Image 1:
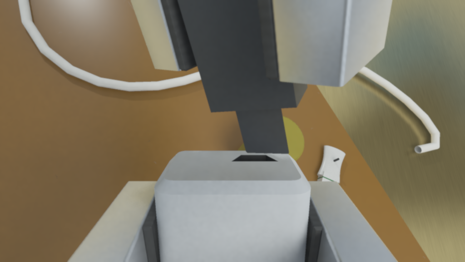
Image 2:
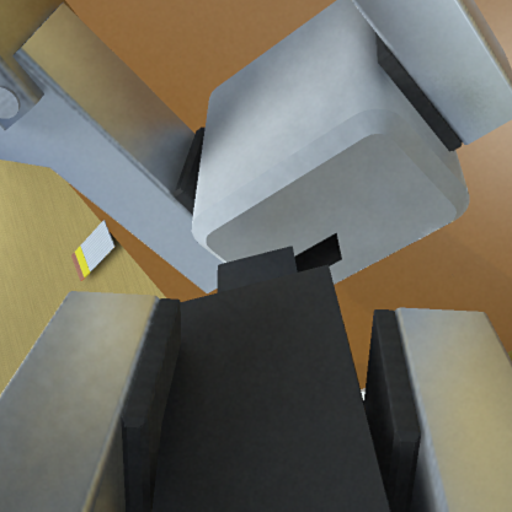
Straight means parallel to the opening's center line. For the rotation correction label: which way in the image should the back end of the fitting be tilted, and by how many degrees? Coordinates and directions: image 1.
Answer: Right, 13°

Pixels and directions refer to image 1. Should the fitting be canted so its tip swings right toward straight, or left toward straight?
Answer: Left

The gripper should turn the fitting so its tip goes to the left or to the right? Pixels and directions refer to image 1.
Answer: So the tip goes to the left.

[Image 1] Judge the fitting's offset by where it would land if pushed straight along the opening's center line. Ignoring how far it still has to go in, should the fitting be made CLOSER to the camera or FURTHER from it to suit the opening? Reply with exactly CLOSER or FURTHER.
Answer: FURTHER

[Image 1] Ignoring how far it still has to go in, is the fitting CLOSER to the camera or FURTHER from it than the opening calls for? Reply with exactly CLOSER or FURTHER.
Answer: CLOSER

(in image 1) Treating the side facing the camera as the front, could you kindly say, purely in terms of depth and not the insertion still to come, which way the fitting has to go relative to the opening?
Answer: Toward the back

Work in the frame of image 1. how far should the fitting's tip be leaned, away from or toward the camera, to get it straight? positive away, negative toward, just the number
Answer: -12°

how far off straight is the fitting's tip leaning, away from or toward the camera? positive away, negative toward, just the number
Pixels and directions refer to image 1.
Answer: +12°

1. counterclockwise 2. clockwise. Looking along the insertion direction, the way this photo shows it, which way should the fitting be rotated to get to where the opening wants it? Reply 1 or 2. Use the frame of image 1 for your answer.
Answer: 1

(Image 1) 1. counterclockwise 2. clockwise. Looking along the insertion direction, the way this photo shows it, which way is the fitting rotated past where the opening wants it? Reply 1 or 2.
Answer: 2

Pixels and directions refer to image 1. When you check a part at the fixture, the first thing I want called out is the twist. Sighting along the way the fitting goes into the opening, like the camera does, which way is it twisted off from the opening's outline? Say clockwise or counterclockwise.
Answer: clockwise

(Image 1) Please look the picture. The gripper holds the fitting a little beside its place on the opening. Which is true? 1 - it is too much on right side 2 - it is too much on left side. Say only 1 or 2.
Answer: 1

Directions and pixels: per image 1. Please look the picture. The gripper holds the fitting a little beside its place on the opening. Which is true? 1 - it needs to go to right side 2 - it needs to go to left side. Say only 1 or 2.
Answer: 2
